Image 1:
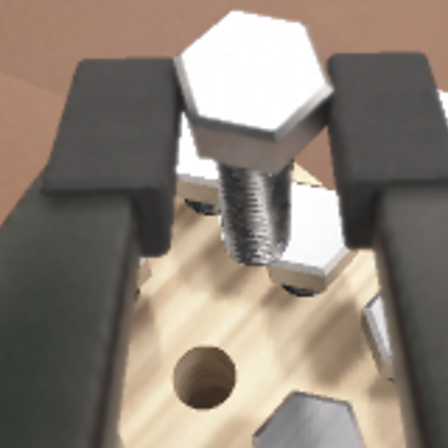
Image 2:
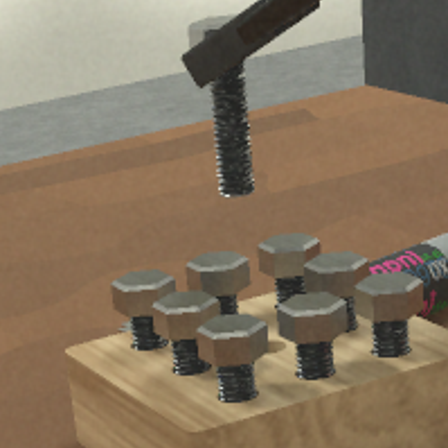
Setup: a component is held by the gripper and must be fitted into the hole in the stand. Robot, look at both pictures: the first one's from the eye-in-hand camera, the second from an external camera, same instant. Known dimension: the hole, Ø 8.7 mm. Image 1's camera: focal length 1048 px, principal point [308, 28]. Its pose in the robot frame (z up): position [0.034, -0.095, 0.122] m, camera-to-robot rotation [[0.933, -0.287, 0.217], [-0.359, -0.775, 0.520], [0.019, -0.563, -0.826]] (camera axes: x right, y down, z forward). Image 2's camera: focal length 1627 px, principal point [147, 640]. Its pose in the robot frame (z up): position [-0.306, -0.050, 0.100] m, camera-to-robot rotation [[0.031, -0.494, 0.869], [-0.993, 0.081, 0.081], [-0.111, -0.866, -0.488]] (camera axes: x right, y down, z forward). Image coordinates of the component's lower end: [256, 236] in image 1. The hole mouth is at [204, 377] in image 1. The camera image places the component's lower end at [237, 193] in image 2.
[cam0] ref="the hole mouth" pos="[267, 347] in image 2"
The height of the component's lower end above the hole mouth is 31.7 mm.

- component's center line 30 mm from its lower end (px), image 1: [253, 100]
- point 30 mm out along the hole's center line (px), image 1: [187, 299]
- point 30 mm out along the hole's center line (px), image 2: [256, 211]
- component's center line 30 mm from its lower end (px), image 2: [224, 47]
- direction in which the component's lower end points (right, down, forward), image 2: [0.11, 0.87, 0.47]
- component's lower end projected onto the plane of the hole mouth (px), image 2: [248, 334]
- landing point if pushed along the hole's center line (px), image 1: [261, 327]

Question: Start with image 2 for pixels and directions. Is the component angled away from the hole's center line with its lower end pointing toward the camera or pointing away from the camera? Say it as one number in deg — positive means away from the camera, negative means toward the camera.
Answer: -1

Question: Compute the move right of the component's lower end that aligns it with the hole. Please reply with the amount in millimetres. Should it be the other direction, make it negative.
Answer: 3.8

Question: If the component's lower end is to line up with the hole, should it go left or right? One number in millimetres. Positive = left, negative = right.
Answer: -3.8

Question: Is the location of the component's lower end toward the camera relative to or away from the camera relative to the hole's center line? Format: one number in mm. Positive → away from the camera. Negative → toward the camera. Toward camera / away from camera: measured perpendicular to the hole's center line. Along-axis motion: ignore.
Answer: 9.5

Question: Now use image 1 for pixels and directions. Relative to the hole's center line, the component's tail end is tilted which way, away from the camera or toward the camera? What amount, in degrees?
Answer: 0°
